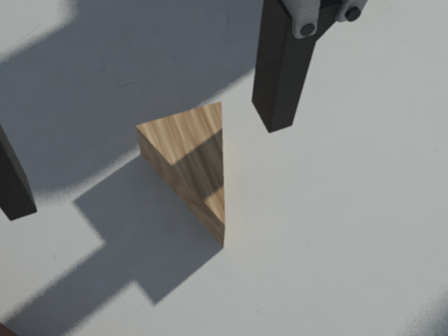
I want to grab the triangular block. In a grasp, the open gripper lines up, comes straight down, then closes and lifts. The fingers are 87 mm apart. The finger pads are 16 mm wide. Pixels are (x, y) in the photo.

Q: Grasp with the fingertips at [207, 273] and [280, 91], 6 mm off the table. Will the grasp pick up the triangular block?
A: Yes
